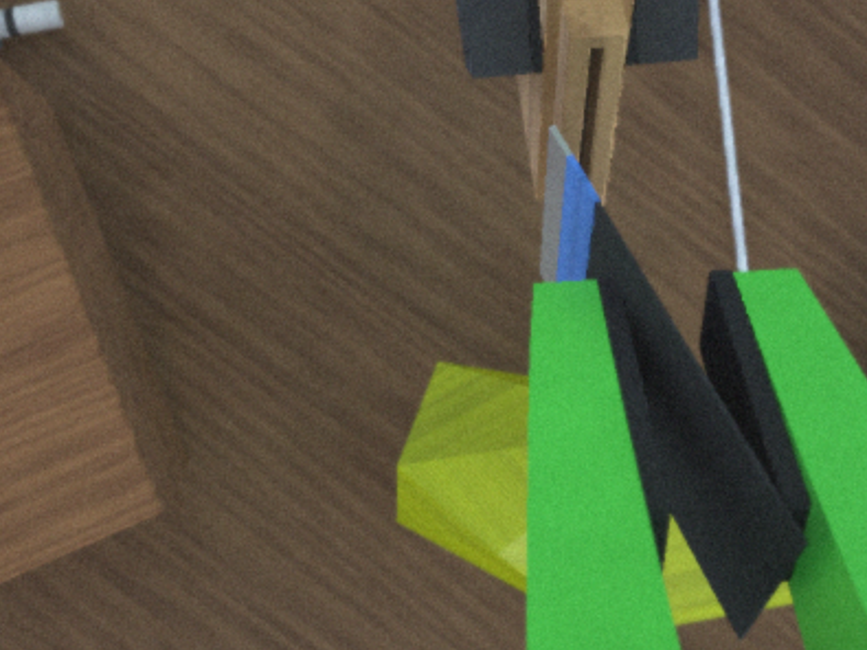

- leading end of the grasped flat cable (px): (546, 205)
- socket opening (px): (587, 139)
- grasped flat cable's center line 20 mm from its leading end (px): (633, 358)
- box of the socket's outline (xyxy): [574, 49, 604, 213]
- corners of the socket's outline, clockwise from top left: (591, 50), (604, 49), (584, 212), (574, 213)
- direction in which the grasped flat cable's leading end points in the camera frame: [-0.35, -0.73, 0.59]
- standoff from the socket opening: 5 mm
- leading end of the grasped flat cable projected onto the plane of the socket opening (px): (540, 169)
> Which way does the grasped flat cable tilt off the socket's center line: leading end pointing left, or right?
left
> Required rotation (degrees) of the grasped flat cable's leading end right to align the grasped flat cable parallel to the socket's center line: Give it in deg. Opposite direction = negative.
17
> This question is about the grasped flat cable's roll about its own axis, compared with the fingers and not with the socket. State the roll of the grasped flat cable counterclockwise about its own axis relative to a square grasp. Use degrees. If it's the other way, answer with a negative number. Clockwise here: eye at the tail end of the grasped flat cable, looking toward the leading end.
0
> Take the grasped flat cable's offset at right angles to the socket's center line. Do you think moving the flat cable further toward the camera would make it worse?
No
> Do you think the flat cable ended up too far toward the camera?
No
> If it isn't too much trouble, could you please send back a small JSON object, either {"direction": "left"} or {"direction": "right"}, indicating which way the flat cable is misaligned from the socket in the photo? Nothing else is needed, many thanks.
{"direction": "left"}
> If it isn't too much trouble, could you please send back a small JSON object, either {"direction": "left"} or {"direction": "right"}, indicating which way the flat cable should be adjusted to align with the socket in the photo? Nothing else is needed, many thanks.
{"direction": "right"}
